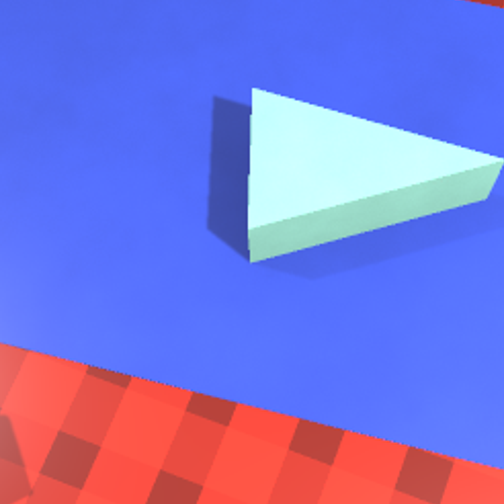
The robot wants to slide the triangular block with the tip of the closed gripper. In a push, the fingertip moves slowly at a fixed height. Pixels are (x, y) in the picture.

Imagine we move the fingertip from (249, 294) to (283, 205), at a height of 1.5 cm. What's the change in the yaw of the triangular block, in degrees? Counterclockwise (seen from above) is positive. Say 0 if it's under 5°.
-24
